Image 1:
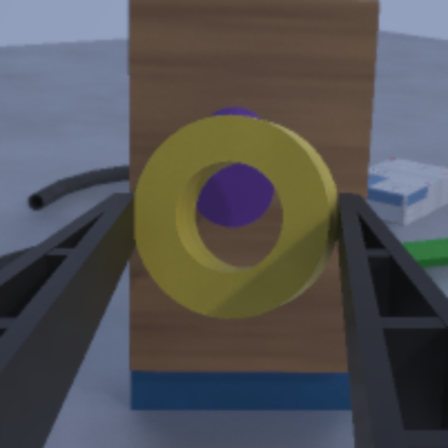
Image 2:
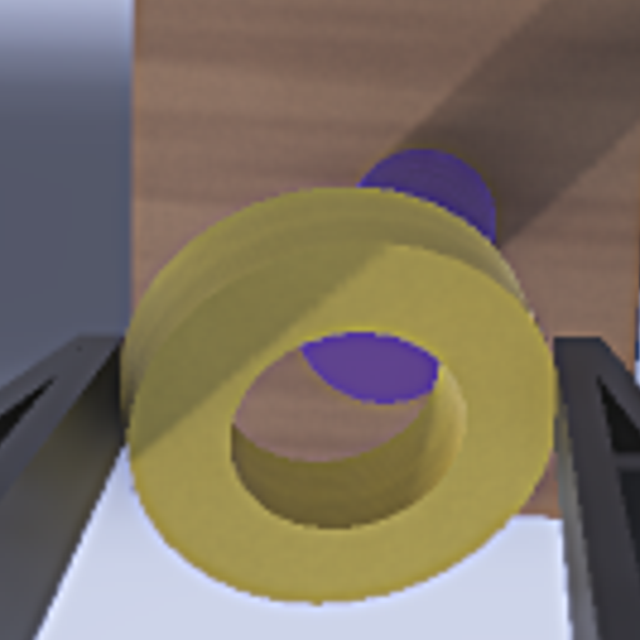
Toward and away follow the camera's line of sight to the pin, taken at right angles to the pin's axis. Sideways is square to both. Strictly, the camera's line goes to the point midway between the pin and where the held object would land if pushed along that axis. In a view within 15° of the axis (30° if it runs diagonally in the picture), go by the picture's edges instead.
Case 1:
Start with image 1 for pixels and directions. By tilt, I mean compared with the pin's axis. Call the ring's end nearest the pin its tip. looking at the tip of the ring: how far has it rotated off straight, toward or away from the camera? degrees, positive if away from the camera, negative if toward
+16°
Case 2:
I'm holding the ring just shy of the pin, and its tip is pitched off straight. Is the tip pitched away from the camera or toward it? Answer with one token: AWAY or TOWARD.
AWAY
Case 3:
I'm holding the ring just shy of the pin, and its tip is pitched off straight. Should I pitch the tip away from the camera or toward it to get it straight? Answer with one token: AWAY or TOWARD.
TOWARD
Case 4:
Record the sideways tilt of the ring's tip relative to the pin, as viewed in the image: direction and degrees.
Right, 17°
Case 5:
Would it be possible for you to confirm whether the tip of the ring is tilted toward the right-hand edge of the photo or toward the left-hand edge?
It is tilted toward the right-hand edge.
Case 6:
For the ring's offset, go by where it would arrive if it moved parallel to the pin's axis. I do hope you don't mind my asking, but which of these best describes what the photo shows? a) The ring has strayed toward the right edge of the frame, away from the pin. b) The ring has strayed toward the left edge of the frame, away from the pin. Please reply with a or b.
a
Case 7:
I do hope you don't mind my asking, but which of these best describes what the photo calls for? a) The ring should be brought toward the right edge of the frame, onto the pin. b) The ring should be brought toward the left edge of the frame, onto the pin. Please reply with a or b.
b
